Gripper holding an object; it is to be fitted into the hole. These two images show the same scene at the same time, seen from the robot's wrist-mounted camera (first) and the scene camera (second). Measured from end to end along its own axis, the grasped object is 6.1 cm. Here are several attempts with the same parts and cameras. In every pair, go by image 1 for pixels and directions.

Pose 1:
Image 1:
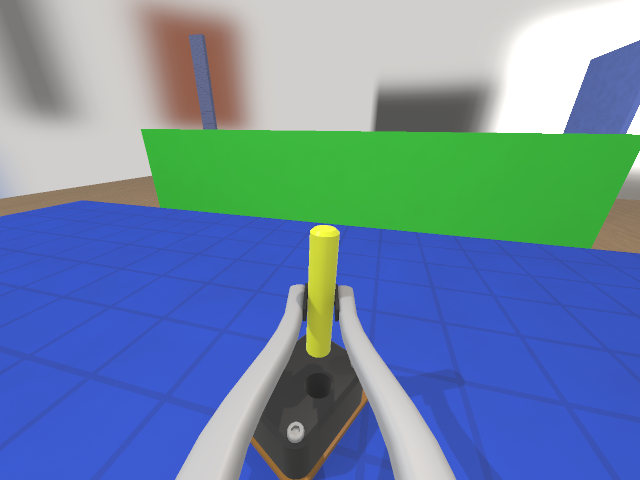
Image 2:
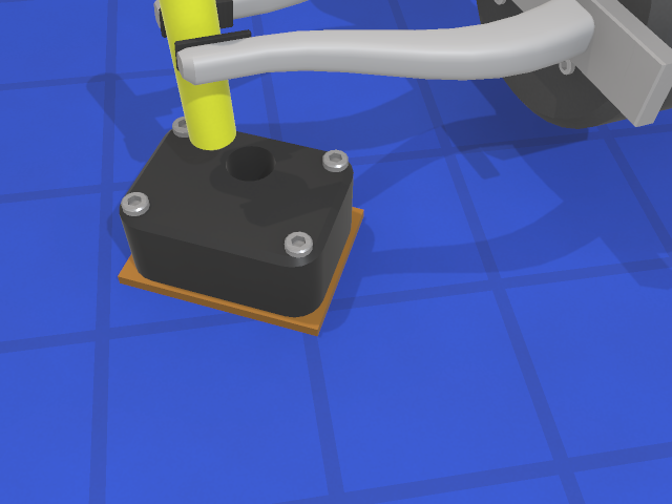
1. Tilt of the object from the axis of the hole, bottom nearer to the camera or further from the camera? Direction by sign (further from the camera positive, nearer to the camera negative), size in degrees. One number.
-1.4
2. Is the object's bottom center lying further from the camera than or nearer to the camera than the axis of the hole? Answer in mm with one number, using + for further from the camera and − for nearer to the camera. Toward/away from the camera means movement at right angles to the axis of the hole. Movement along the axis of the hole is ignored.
8.9
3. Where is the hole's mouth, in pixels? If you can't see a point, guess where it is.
(318, 385)
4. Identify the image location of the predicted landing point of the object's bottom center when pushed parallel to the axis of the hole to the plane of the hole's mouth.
(317, 368)
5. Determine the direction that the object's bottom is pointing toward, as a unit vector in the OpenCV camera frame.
[-0.05, 0.92, 0.38]

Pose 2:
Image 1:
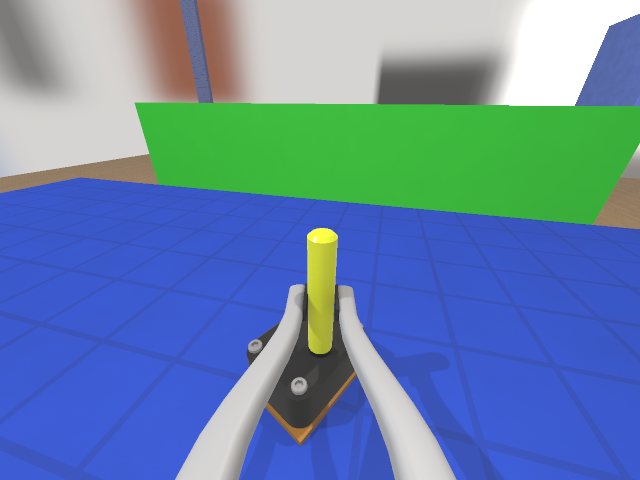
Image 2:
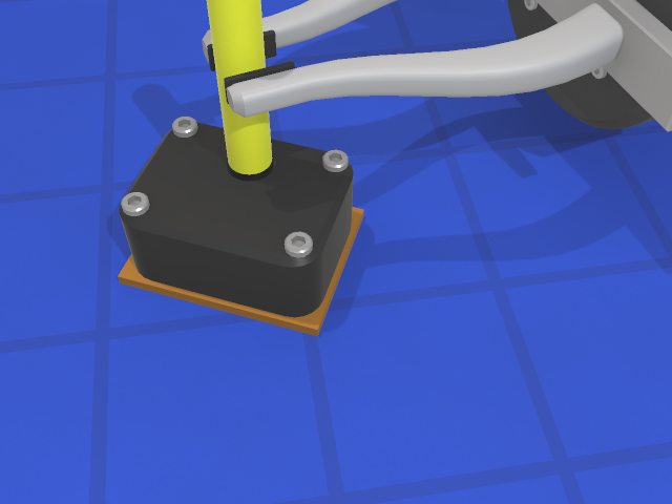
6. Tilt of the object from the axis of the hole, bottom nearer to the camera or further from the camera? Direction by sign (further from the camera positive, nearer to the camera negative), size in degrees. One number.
0.0
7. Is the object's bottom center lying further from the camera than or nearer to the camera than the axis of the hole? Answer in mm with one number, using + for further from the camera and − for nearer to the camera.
0.0
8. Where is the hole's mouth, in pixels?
(320, 346)
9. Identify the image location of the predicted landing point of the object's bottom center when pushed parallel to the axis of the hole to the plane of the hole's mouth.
(320, 346)
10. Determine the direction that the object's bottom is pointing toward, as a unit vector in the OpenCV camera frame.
[-0.02, 0.88, 0.47]

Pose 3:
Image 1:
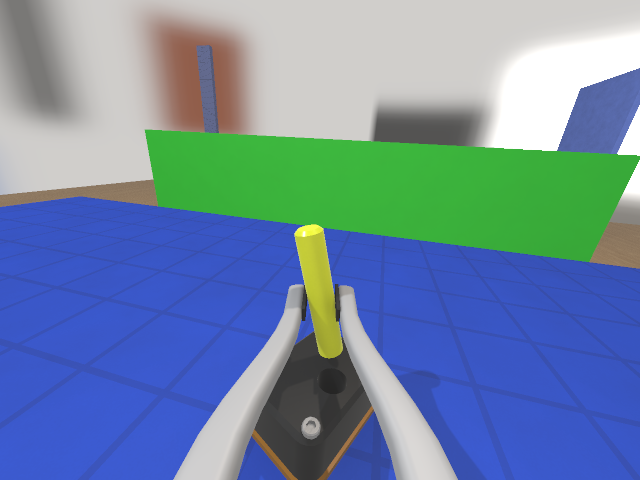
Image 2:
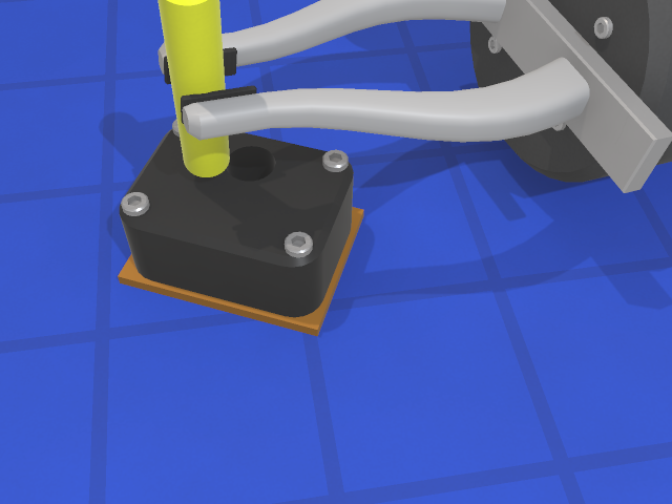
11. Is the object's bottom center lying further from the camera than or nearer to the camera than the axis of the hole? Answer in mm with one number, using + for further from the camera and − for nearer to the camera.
11.3
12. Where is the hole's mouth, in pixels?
(332, 380)
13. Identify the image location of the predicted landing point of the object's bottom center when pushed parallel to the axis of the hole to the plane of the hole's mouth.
(330, 359)
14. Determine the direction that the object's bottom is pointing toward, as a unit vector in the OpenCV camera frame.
[0.16, 0.93, 0.34]

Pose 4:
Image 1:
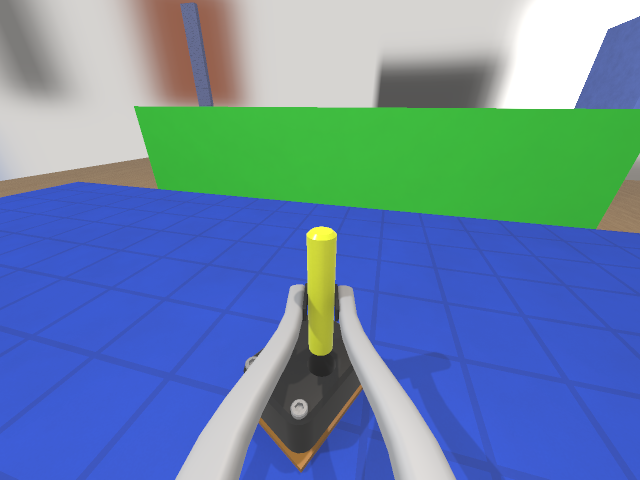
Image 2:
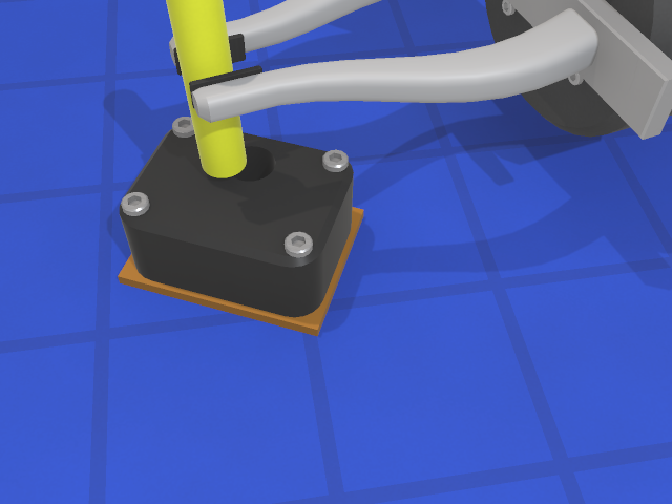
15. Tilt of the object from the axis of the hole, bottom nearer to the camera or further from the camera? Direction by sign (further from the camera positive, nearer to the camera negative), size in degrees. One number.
-1.9
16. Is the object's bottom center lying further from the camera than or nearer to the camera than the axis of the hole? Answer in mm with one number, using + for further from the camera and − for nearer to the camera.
7.0
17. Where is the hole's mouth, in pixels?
(321, 363)
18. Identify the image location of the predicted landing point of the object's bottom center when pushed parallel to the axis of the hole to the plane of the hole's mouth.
(320, 351)
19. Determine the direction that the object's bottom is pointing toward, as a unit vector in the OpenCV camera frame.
[-0.01, 0.90, 0.43]

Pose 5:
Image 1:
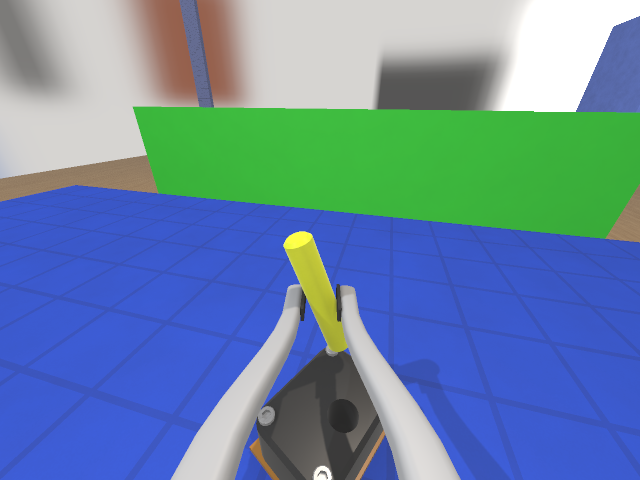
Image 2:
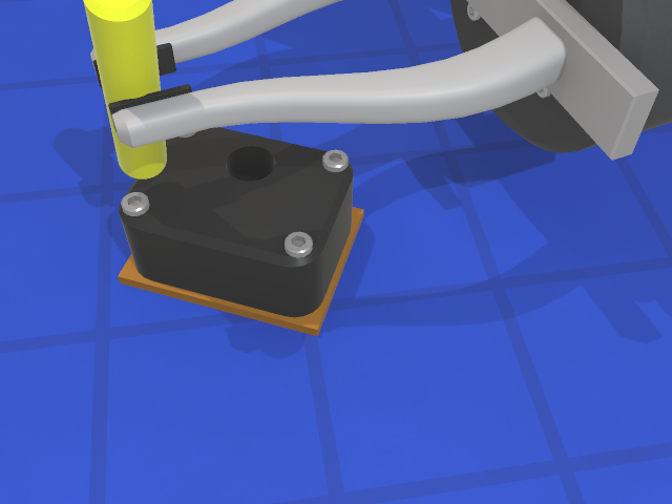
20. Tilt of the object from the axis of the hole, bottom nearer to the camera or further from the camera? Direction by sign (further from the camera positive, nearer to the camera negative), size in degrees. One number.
4.0
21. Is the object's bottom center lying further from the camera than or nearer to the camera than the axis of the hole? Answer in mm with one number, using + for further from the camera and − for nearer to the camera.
26.6
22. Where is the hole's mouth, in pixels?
(343, 415)
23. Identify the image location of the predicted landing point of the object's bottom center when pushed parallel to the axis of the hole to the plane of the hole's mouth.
(338, 358)
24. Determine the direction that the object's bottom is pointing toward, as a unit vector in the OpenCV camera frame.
[0.30, 0.83, 0.46]

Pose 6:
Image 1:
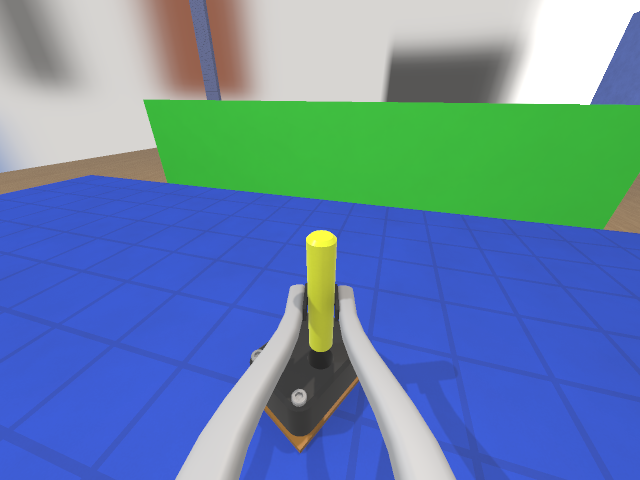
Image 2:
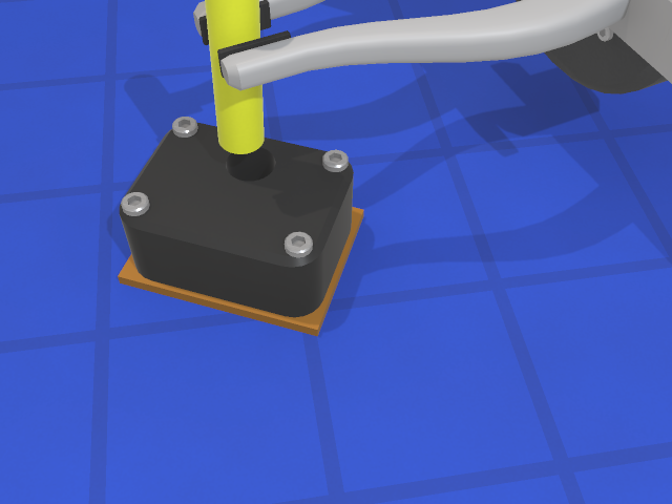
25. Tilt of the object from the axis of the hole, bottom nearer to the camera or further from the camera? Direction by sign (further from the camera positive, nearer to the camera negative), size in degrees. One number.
1.8
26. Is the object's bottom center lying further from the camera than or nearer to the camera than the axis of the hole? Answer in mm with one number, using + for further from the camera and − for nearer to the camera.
1.8
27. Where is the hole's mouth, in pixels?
(320, 357)
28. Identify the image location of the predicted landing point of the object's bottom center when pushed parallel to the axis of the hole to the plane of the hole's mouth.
(320, 354)
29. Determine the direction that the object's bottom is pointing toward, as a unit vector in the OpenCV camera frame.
[0.00, 0.85, 0.52]
